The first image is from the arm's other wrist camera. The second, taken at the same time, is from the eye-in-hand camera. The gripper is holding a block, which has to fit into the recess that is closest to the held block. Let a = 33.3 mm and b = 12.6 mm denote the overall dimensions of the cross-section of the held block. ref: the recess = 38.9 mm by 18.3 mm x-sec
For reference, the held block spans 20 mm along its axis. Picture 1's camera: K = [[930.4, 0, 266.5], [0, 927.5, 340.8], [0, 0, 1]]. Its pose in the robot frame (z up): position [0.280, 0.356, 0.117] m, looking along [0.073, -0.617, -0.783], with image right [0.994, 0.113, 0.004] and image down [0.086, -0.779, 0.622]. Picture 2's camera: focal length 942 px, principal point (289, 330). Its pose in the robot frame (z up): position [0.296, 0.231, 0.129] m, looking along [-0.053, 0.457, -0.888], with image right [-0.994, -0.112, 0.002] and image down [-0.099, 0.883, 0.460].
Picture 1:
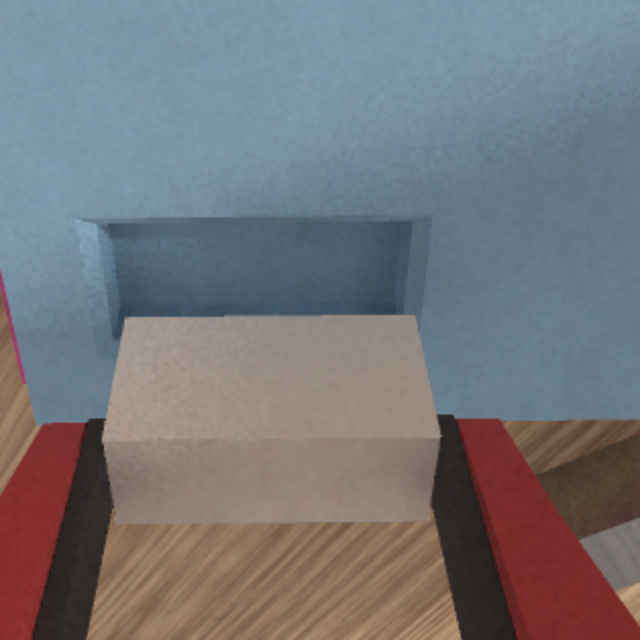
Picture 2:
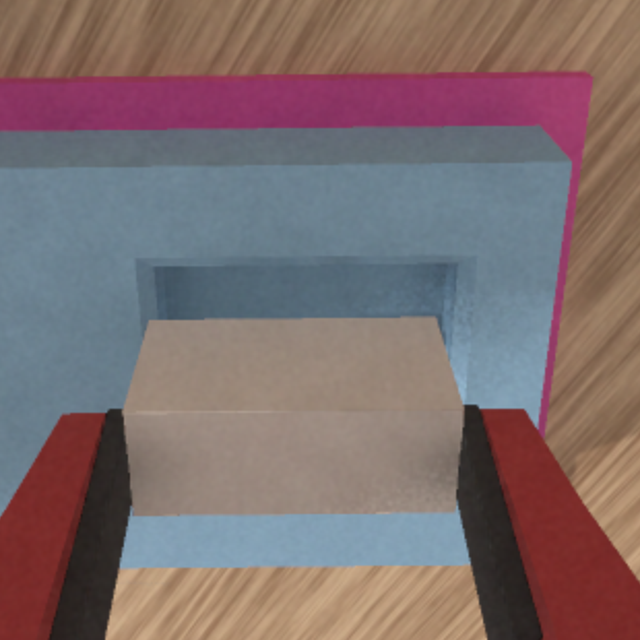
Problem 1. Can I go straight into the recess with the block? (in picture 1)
Yes. It's lined up and straight, so slide it straight in.

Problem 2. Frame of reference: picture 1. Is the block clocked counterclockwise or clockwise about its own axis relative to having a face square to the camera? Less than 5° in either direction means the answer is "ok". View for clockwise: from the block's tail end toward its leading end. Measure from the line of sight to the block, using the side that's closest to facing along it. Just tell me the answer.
ok
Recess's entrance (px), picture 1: (255, 292)
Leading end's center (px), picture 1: (270, 357)
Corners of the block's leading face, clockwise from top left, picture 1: (125, 316), (414, 313), (405, 395), (136, 398)
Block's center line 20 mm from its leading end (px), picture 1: (271, 481)
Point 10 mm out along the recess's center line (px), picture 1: (255, 340)
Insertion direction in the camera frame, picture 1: [0.00, -0.62, 0.78]
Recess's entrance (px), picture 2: (306, 335)
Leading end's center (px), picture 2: (292, 365)
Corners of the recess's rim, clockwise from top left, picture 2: (151, 272), (460, 269), (450, 393), (162, 396)
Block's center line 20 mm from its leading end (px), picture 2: (293, 463)
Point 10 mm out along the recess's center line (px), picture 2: (307, 373)
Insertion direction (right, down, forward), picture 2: [0.00, -0.46, 0.89]
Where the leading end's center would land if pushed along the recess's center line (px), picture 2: (292, 323)
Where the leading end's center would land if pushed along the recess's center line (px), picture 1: (269, 303)
